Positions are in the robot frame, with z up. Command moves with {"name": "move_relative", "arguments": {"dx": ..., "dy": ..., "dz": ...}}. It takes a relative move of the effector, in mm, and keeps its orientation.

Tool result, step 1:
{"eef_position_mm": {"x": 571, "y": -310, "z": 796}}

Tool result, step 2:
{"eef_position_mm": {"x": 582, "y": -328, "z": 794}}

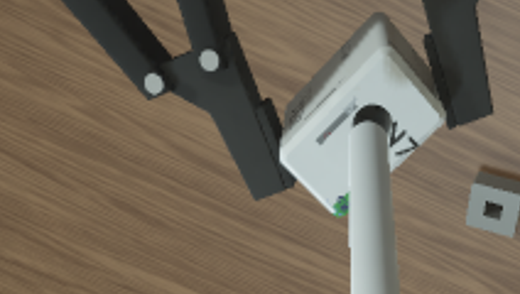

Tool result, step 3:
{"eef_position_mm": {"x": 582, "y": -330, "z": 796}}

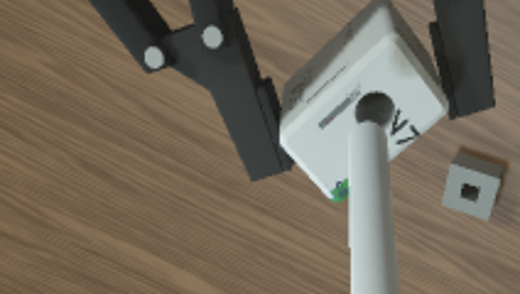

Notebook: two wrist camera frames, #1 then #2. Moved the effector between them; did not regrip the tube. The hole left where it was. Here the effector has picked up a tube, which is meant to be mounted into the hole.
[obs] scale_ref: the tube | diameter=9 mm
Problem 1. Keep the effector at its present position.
{"name": "move_relative", "arguments": {"dx": 0, "dy": 0, "dz": 0}}
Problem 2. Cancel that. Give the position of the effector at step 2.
{"x": 582, "y": -328, "z": 794}
